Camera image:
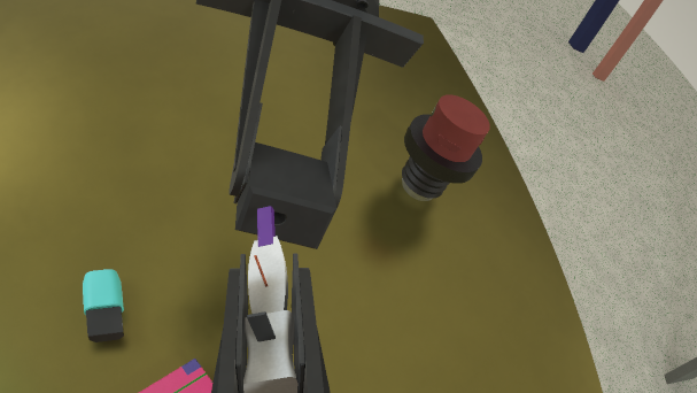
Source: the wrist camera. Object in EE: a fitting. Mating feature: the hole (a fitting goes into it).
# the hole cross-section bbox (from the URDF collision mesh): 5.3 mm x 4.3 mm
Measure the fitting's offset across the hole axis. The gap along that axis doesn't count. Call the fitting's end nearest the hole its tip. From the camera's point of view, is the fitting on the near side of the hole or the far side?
The near side.
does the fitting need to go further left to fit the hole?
no
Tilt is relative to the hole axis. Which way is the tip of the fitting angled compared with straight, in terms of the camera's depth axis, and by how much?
Toward the camera, 2°
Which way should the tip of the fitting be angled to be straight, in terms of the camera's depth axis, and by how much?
Away from the camera, 2°
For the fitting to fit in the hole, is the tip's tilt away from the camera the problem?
No
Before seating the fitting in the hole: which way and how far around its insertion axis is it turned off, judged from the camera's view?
counterclockwise 32°
